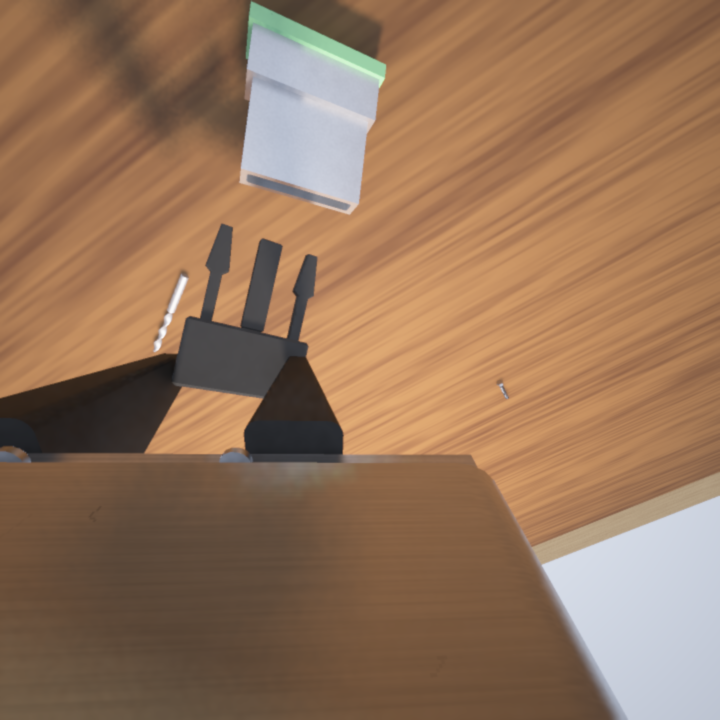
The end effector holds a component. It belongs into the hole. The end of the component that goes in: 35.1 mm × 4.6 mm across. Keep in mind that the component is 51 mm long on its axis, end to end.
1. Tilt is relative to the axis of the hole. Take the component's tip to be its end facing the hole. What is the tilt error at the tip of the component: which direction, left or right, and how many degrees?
Right, 6°
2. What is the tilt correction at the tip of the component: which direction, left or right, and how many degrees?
Left, 6°
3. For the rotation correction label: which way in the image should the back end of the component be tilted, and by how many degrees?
Right, 6°
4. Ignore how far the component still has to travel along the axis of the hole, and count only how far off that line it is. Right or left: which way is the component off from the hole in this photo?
It's off to the left.
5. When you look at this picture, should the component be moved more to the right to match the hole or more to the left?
right
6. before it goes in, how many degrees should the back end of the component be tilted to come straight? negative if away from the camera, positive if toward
+5°
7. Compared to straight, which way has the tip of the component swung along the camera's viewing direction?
Toward the camera
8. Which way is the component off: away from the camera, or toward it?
toward
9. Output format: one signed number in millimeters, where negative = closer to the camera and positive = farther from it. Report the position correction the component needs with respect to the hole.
4
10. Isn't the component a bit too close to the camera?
Yes
